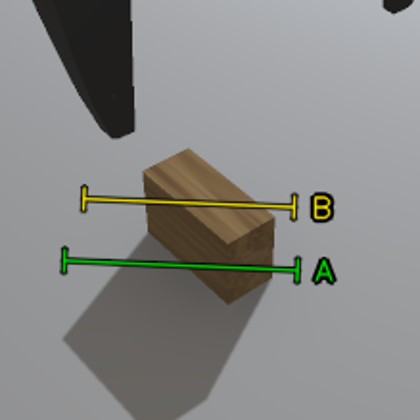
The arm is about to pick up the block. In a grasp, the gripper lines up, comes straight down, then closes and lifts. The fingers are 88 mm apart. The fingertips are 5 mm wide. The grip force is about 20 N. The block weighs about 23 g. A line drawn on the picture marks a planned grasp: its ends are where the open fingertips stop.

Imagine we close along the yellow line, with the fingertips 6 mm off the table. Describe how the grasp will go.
It slips out as the fingers close.
